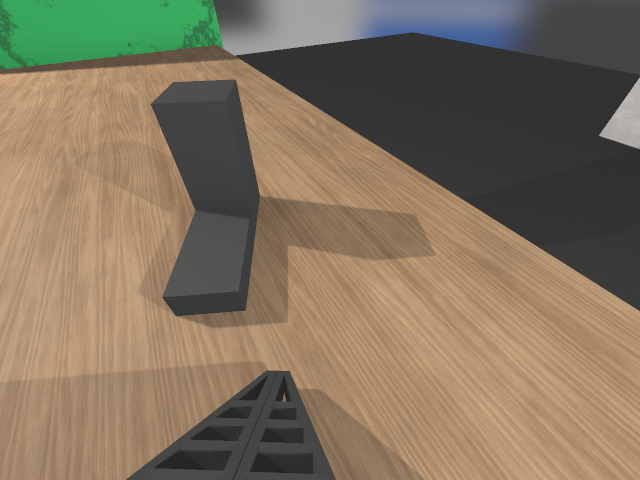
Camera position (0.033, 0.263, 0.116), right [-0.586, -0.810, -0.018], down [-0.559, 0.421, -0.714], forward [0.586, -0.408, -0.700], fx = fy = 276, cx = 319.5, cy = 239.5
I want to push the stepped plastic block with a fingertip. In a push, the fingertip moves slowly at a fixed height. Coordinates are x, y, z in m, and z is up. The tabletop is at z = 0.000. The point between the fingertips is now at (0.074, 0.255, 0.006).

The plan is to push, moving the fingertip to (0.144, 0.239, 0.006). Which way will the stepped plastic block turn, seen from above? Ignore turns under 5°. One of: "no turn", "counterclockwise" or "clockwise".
clockwise

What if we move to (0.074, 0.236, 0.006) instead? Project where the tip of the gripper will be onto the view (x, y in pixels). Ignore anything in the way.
(319, 349)

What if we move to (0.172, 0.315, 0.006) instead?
(74, 284)
